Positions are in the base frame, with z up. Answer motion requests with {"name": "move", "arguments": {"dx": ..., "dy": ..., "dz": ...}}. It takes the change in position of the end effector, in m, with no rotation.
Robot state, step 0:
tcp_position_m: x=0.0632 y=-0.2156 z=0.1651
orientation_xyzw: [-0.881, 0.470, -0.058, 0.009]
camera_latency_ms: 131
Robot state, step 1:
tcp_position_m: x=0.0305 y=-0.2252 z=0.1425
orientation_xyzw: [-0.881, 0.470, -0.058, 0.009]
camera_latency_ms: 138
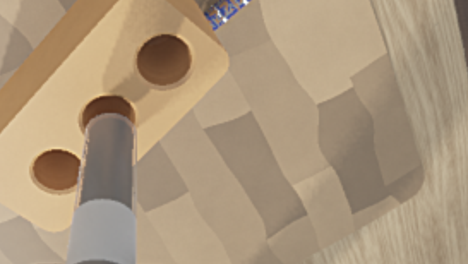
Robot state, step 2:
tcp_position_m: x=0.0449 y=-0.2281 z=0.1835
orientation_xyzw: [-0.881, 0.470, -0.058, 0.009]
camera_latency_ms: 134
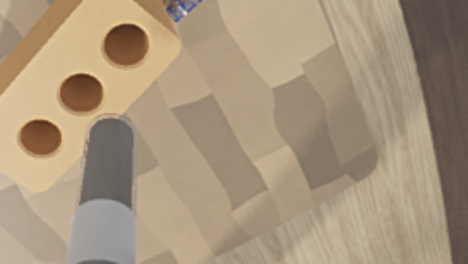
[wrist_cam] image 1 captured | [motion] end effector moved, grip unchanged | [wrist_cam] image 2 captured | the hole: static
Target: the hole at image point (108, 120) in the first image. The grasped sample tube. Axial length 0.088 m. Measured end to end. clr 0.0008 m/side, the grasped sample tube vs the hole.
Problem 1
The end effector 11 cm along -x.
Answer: {"name": "move", "arguments": {"dx": -0.1100, "dy": 0.0000, "dz": 0.0000}}

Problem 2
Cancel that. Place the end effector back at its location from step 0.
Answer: {"name": "move", "arguments": {"dx": 0.0183, "dy": 0.0125, "dz": -0.0184}}
